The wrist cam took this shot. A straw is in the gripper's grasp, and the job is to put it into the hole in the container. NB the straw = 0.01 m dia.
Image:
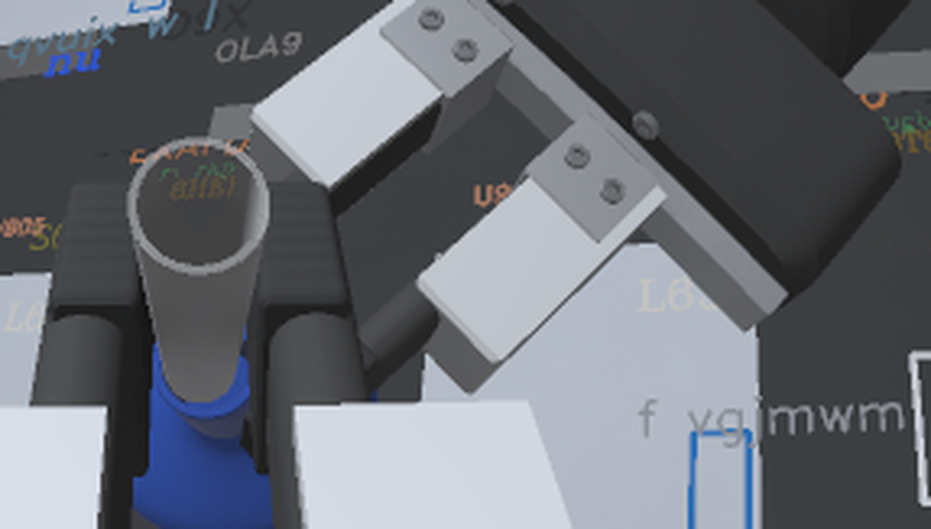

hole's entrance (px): (206, 363)
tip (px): (200, 367)
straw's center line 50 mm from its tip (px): (199, 294)
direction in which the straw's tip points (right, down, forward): [-0.06, 0.22, 0.97]
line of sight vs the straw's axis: 8 degrees
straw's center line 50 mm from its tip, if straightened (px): (148, 293)
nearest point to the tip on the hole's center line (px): (205, 362)
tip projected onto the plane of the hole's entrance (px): (200, 367)

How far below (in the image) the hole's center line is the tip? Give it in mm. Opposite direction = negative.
0.6

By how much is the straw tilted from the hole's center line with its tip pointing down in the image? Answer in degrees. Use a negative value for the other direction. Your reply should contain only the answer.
0

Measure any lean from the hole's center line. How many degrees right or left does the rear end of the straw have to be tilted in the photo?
6° left.

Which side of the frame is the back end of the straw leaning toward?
Right
